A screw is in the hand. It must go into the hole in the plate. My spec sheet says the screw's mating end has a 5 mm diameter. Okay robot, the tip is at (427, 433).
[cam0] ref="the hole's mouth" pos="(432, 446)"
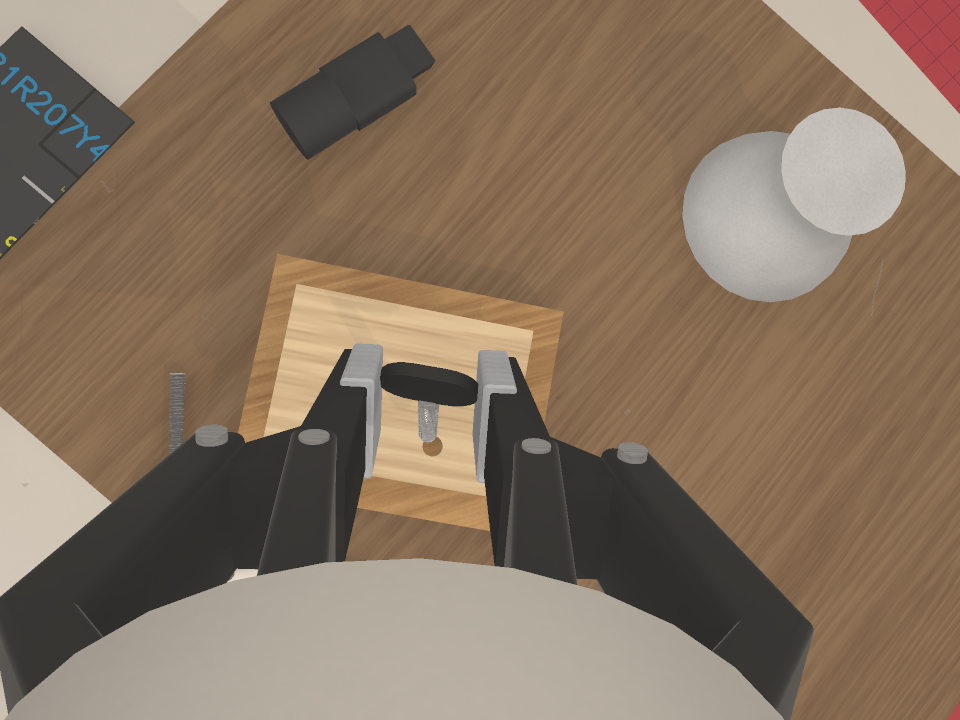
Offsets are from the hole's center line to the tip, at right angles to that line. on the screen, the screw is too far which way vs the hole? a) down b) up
b
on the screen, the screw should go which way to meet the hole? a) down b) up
a
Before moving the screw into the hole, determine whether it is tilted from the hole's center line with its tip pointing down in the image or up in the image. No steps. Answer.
down
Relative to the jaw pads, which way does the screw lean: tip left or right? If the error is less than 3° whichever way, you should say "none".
none
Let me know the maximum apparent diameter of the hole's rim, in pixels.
20 px
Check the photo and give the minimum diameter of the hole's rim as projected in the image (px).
20 px
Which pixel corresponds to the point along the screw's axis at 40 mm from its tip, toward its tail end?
(429, 380)
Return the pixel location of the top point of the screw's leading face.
(427, 424)
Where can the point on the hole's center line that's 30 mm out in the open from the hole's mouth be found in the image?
(436, 449)
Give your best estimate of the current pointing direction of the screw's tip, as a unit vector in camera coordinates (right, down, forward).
[-0.07, 0.37, 0.93]
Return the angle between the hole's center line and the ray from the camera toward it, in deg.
2.4°
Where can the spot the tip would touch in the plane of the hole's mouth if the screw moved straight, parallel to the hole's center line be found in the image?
(426, 433)
